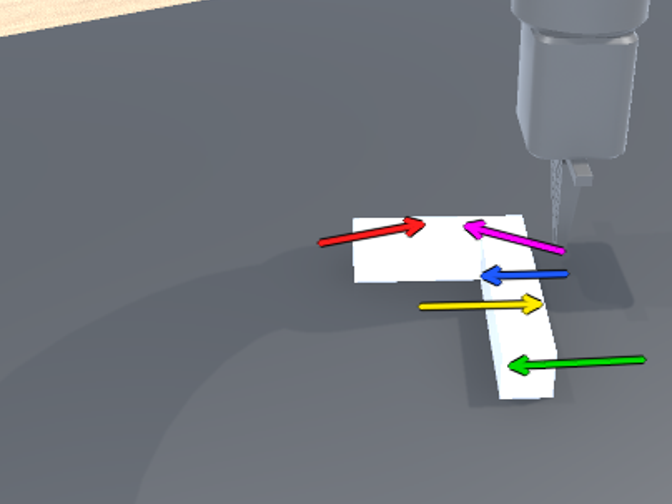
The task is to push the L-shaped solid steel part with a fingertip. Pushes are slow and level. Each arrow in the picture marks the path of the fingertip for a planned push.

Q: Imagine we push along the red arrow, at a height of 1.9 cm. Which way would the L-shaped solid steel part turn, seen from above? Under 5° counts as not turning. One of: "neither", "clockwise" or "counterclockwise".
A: clockwise
